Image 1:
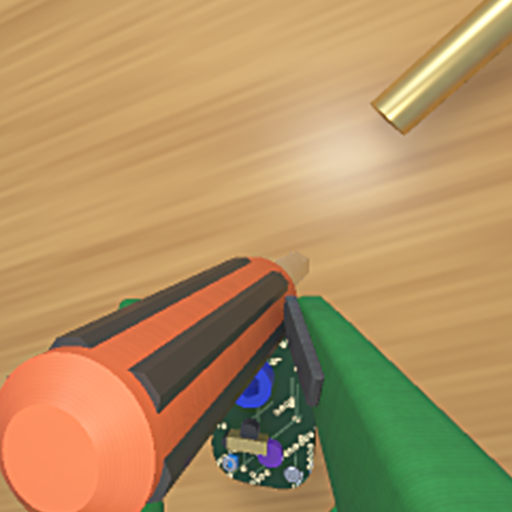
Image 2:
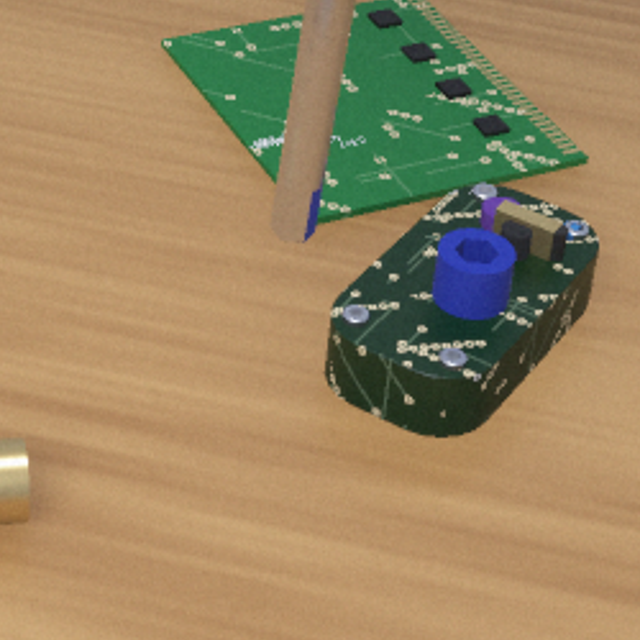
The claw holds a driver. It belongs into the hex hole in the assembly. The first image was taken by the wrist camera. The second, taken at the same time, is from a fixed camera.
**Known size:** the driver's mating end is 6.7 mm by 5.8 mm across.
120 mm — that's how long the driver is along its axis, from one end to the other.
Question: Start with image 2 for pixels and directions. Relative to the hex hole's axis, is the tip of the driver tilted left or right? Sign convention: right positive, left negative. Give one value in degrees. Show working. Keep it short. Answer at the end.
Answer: Tip at (292, 231)
30 mm back along its center line: (319, 65)
If it were straight, that would be at (309, 56)
The difference has a component of 11.5 px right
At about 7.18 px/mm, that's 11.5 / 7.18 = 1.6 mm
Its rear end leans asin(1.6 / 30) = 3° that way, so its tip points left
Answer: -3

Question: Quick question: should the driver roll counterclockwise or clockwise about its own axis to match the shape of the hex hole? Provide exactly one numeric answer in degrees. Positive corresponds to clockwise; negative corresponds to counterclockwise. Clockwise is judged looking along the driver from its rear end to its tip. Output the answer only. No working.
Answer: +2

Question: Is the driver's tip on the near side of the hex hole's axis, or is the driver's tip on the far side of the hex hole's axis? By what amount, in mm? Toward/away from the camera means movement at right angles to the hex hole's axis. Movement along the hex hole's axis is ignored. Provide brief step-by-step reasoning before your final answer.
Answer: Image 2: tip at (292, 231), hex hole at (476, 251)
Image 1: tip at (296, 264), hex hole at (247, 385)
Let g be the gap along the axis, d the offset away from image 2's camera, and s the offset to the right in image 2
s ≈ -28.4 mm
In image 2 it looks -1.4 mm out along the axis: 0.82 g + 0.58 d + 0.03 s = -1.4
In image 1 it looks -0.5 mm across the axis (right is positive): 0.72 d - 0.69 s = -0.5
Solving: g = 19.1 mm, d = -27.9 mm
Answer: Near side, 27.9 mm

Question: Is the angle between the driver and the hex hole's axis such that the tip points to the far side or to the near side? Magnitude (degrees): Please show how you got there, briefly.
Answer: If it were straight, the driver would be seen about 55° from end-on
It's seen about 51° from end-on
Its rear end leans 55 - 51 = 4° to the near side, so its tip points to the far side
Answer: Far side, 4 degrees
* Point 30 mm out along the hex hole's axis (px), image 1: (229, 427)
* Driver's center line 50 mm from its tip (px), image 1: (252, 299)
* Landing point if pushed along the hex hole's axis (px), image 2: (281, 333)
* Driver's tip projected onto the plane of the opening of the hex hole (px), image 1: (301, 253)

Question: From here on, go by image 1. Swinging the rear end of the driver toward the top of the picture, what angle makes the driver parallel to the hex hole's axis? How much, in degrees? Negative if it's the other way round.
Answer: -2

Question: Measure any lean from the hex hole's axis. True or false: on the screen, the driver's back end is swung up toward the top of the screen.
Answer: True

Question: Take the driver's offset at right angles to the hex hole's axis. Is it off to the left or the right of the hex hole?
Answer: right
